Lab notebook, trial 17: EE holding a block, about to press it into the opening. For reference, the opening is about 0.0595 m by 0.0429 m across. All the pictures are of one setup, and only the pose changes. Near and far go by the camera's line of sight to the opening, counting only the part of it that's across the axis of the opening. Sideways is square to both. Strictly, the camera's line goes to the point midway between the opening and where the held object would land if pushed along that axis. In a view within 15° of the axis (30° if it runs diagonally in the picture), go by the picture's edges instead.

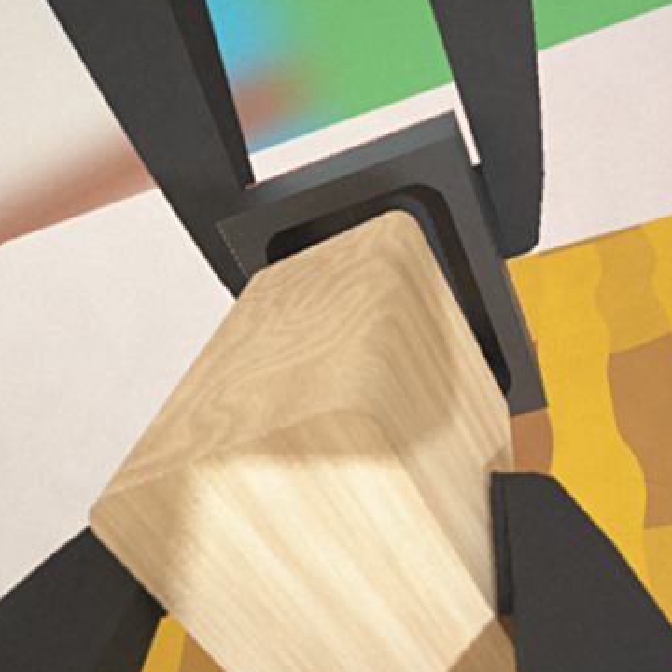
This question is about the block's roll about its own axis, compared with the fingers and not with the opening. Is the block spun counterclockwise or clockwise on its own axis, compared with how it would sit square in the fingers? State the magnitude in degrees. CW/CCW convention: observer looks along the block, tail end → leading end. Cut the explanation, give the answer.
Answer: Counterclockwise, 24.1°
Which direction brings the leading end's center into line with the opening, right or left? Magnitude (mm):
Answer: Right, 1 mm
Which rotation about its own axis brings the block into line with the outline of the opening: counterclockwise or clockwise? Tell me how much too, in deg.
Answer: Clockwise, 5.0°
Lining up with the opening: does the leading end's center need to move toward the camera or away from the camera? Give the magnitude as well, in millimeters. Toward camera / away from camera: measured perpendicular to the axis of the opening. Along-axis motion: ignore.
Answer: Away, 1 mm
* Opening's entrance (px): [395, 323]
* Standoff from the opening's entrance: 15 mm

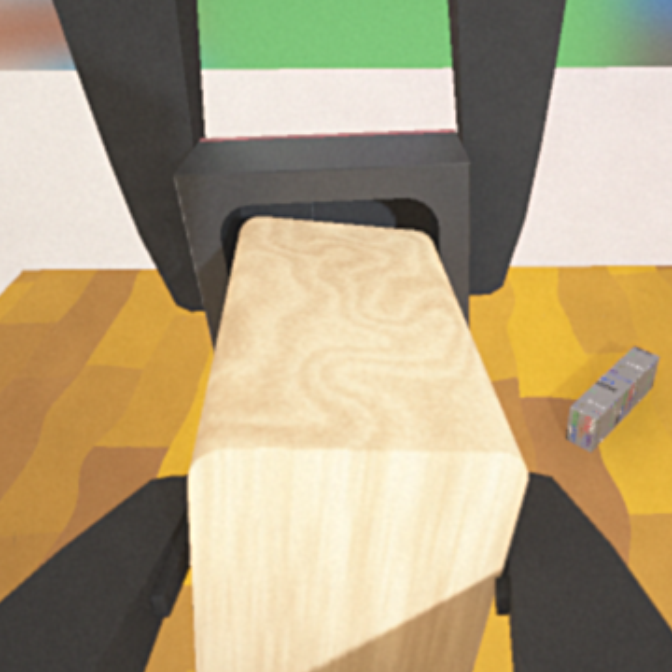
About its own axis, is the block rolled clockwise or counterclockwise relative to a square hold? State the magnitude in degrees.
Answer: Clockwise, 10.0°
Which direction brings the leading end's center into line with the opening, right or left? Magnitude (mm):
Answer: Right, 2 mm
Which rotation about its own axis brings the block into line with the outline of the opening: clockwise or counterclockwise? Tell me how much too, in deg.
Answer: Counterclockwise, 9.9°
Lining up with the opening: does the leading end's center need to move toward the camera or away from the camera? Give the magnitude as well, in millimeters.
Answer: Toward, 2 mm
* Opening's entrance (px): [342, 335]
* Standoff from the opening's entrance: 2 mm

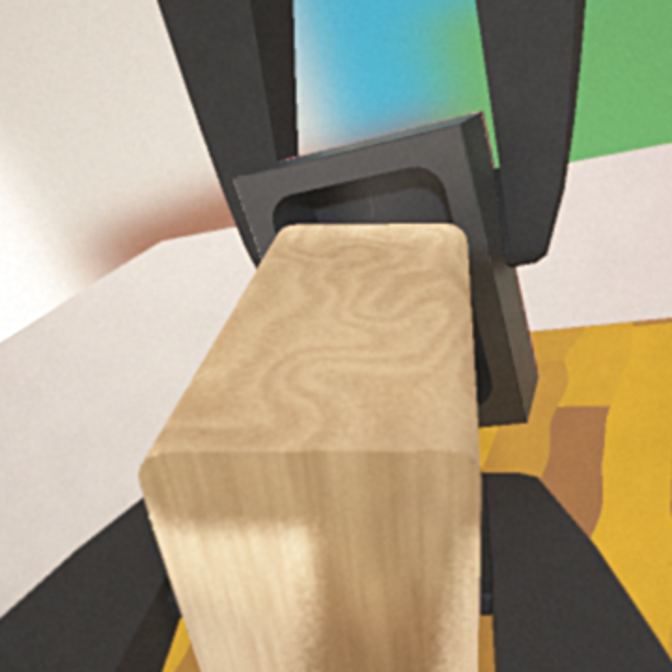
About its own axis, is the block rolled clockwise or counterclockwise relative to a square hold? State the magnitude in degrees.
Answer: 0.0°
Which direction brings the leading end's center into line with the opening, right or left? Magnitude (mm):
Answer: Left, 4 mm
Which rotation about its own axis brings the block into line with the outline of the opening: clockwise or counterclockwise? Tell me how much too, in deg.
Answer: Counterclockwise, 14.1°
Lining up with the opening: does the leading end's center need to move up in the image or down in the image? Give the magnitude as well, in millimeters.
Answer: Up, 2 mm
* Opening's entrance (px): [384, 305]
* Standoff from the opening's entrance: 18 mm

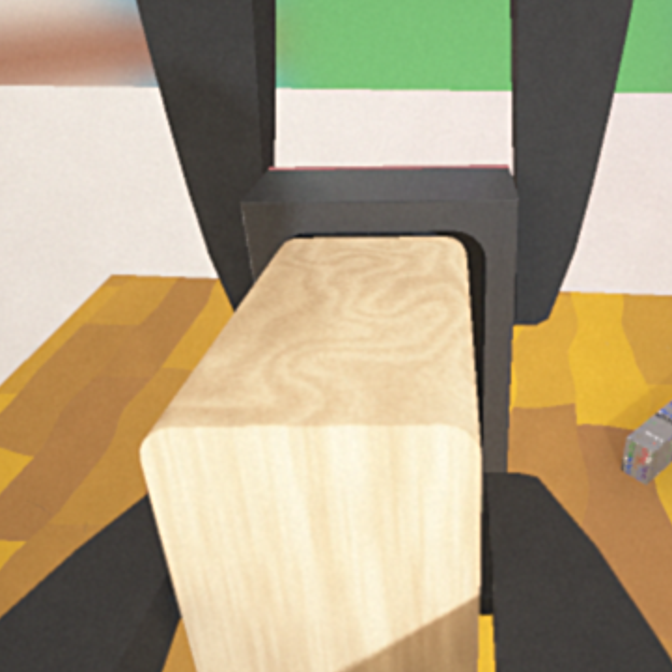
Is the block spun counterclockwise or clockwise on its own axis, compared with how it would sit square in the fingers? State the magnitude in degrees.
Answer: 0.0°
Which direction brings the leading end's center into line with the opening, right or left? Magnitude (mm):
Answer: Right, 2 mm
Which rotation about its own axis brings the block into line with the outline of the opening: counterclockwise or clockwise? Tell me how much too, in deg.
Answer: 0.0°
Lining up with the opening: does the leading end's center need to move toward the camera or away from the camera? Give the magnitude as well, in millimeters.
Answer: Away, 2 mm
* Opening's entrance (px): [389, 358]
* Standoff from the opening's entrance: 4 mm

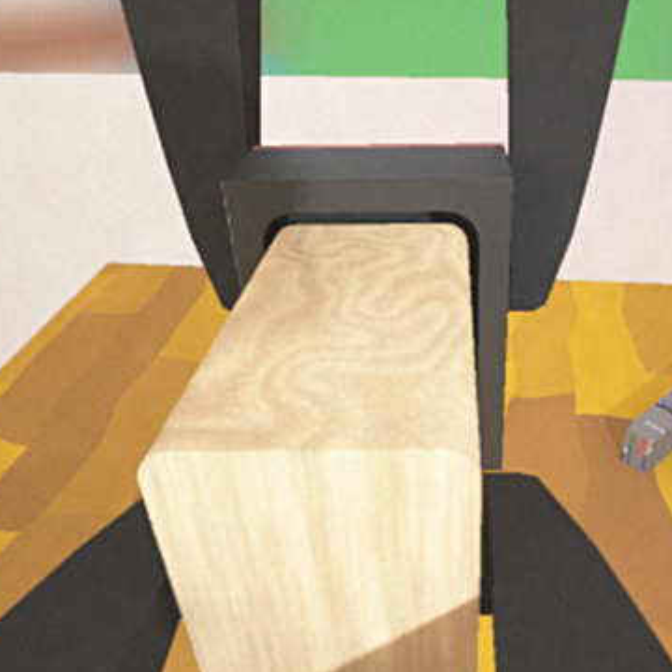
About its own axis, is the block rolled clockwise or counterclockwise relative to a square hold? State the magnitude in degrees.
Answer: 0.0°
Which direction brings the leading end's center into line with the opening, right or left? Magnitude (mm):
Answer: 0 mm
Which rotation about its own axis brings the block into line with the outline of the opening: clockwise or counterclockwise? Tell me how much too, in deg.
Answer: 0.0°
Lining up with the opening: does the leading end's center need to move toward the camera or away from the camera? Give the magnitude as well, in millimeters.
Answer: 0 mm
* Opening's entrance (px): [378, 345]
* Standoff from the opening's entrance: 0 mm

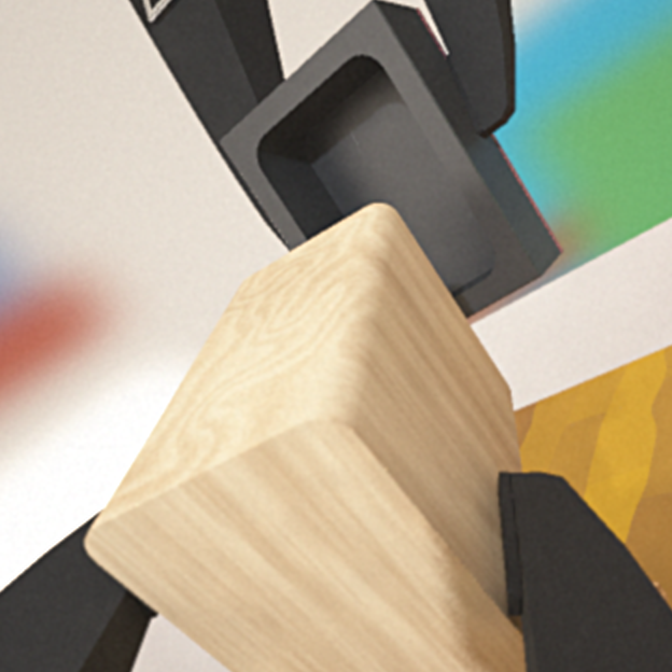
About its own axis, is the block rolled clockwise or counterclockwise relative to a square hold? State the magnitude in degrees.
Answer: Counterclockwise, 29.7°
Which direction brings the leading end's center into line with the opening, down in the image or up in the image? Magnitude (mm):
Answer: Up, 29 mm
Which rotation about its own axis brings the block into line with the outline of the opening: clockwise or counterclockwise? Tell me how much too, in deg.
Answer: Counterclockwise, 5.7°
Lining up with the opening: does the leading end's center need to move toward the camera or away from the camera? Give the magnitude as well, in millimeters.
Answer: 0 mm
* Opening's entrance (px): [372, 206]
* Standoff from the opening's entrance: 30 mm

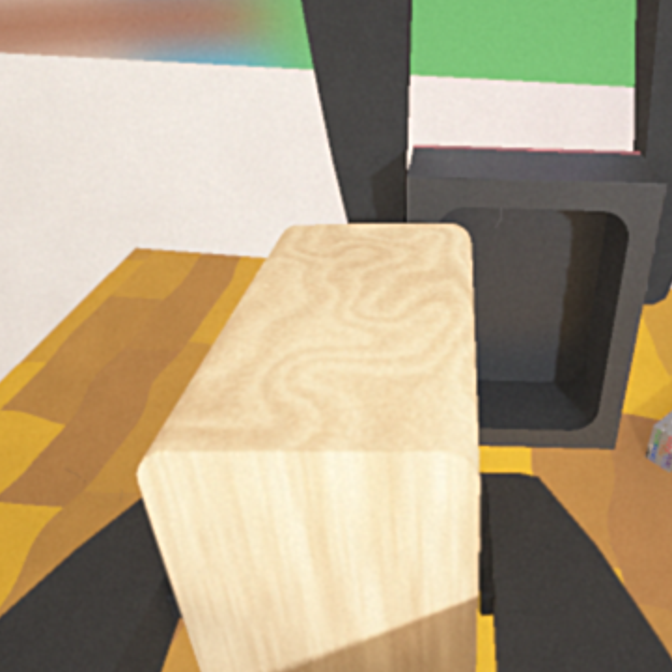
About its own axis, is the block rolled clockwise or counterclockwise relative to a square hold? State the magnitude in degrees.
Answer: 0.0°
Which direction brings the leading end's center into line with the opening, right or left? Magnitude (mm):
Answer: Right, 32 mm
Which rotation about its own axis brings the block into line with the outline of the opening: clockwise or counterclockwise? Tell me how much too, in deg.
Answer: Clockwise, 2.2°
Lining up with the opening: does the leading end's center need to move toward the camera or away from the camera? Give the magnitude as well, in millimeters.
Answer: Away, 5 mm
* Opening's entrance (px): [523, 329]
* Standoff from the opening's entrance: 16 mm

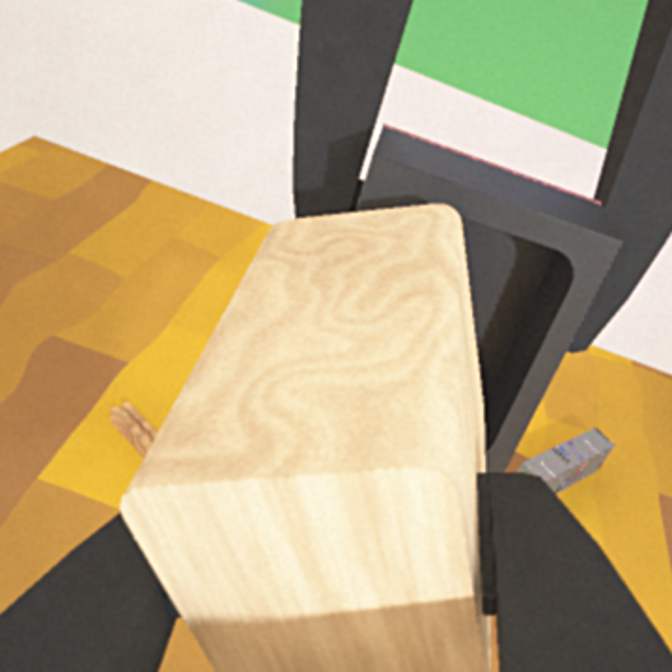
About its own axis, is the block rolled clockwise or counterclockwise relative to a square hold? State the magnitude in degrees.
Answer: Counterclockwise, 6.3°
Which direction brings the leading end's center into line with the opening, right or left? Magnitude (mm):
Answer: Right, 13 mm
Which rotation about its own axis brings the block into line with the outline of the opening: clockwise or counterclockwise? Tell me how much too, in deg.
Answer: Clockwise, 26.4°
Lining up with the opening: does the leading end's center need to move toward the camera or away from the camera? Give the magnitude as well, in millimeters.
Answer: Away, 7 mm
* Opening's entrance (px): [444, 343]
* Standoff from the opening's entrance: 9 mm
